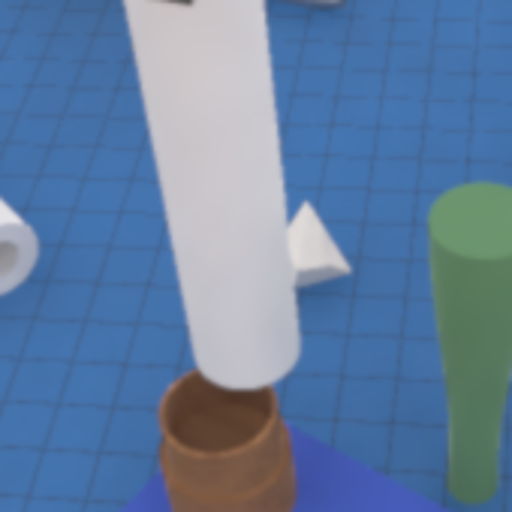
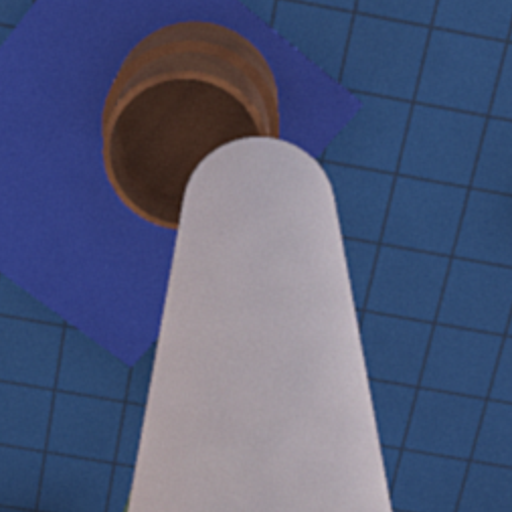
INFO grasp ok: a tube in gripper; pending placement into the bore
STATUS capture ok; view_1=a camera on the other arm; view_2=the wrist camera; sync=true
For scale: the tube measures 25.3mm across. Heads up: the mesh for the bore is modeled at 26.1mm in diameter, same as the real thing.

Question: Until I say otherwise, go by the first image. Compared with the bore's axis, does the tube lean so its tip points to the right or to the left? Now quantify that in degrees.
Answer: 0 deg

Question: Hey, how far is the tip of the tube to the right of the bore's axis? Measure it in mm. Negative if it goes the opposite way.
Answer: 9.3

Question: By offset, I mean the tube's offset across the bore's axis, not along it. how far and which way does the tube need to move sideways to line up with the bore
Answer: 9.3 mm left

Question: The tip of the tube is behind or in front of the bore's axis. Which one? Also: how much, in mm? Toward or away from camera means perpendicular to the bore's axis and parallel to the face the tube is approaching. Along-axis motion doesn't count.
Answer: 11.6 mm behind

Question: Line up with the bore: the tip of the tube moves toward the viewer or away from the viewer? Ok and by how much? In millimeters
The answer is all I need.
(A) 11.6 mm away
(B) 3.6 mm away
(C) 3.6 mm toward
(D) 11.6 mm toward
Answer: D
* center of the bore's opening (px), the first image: (218, 408)
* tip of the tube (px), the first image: (247, 348)
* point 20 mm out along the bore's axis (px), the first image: (207, 353)
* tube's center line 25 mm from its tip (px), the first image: (236, 276)
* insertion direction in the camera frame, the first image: [0.04, 0.68, 0.73]
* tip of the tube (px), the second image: (258, 210)
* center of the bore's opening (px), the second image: (185, 153)
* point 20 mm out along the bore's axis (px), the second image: (178, 189)
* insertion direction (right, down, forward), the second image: [0.00, -0.32, 0.95]
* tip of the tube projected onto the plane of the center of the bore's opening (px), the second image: (258, 197)
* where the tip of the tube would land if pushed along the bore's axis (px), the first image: (250, 365)

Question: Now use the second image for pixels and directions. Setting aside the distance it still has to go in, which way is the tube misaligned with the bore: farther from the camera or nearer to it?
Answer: Farther

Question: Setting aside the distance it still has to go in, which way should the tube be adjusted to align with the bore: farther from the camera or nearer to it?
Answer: Nearer
